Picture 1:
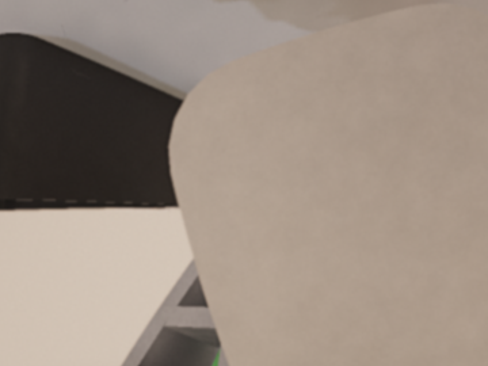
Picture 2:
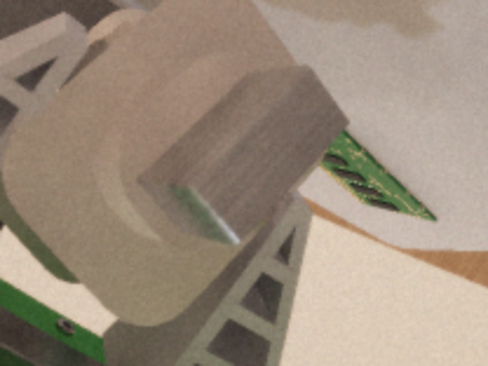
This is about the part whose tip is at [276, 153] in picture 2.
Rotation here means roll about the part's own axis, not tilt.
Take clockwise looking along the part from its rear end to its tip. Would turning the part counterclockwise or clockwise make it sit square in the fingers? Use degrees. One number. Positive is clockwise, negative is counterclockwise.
15
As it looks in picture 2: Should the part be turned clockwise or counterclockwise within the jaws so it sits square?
Counterclockwise
